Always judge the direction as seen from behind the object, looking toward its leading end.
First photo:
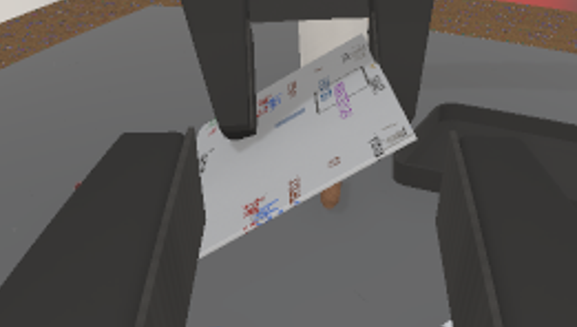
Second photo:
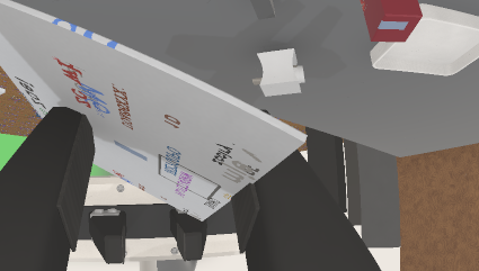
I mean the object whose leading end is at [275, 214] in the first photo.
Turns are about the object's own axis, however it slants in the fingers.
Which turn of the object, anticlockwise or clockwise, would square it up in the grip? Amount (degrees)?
28° anticlockwise
